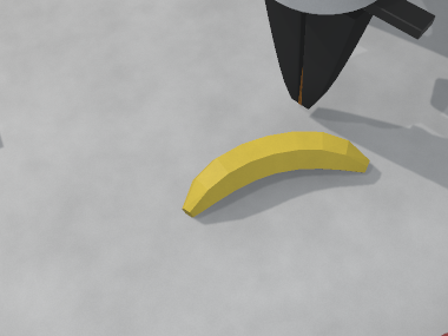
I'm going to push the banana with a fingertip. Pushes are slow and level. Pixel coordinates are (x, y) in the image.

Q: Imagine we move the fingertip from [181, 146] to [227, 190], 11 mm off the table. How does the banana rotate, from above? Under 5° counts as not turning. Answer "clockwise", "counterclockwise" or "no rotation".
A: counterclockwise
